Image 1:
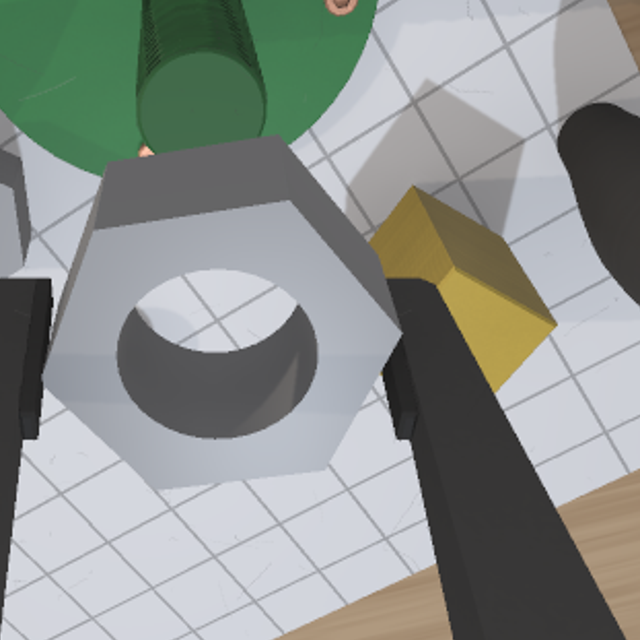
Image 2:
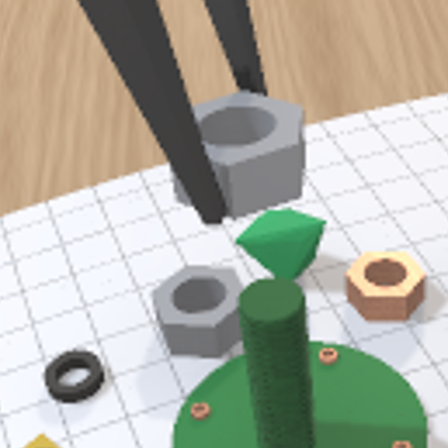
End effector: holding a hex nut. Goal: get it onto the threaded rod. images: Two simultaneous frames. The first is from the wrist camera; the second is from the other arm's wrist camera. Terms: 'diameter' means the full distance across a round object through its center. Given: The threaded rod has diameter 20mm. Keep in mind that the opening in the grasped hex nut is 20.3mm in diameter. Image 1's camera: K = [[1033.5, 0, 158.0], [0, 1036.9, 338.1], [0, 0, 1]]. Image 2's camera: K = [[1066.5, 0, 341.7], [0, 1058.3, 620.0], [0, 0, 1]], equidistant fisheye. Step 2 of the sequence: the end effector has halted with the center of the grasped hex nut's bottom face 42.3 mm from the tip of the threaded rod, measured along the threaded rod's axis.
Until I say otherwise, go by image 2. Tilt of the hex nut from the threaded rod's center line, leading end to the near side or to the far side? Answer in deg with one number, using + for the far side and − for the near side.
-2

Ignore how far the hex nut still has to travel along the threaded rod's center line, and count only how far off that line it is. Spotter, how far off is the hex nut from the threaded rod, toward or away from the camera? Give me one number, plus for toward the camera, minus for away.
-1.3 mm

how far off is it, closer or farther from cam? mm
farther, 1.3 mm

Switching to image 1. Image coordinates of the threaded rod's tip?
(201, 113)

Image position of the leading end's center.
(215, 277)

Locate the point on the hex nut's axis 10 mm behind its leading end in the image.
(216, 322)

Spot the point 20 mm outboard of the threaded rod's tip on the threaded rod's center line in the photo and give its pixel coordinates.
(207, 166)

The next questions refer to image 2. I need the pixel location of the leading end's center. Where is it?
(241, 180)

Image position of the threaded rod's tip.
(271, 297)

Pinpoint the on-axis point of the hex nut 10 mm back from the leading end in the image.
(238, 148)

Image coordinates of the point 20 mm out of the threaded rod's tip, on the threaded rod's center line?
(265, 245)

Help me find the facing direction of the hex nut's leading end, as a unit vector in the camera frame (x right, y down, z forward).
[0.02, 0.53, 0.85]

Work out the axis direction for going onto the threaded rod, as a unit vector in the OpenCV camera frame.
[0.03, 0.50, 0.87]

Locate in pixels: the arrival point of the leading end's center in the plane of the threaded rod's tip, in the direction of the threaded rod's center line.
(256, 296)

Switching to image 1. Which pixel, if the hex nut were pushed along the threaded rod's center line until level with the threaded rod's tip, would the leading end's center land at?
(202, 141)
